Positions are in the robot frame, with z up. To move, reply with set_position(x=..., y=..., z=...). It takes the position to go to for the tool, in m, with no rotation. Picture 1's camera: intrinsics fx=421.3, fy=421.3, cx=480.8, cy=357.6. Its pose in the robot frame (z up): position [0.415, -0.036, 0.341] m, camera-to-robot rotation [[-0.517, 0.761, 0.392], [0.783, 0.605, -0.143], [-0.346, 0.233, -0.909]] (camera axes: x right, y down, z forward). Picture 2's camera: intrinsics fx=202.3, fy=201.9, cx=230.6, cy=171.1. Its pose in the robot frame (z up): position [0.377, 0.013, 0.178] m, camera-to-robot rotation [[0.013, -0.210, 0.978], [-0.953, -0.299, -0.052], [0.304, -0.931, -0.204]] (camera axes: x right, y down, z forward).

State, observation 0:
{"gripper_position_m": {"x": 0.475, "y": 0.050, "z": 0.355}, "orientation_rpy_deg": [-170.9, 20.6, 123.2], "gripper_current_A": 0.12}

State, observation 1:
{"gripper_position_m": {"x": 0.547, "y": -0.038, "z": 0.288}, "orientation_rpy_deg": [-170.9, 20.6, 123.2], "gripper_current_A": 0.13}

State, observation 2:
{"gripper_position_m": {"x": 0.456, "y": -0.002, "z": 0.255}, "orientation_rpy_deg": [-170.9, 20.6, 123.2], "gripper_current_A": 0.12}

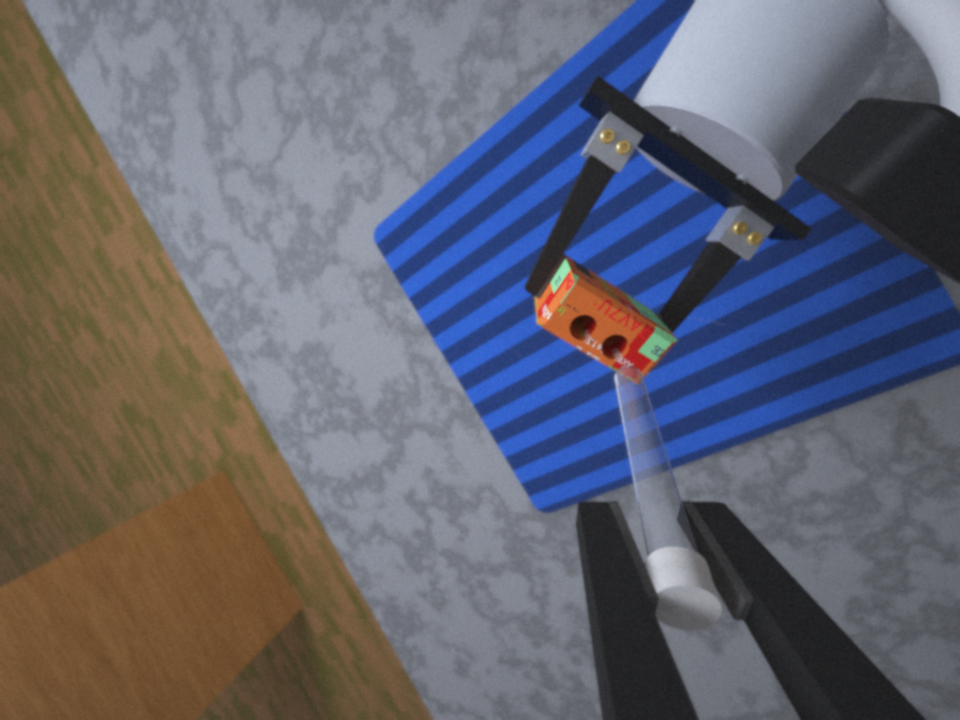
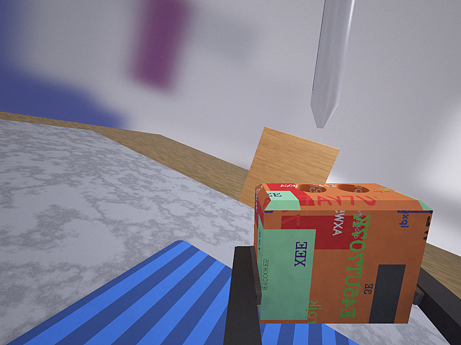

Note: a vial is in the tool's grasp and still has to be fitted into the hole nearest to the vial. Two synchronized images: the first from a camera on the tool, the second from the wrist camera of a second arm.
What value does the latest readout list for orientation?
[-170.9, 20.6, 123.2]
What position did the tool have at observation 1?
{"x": 0.547, "y": -0.038, "z": 0.288}
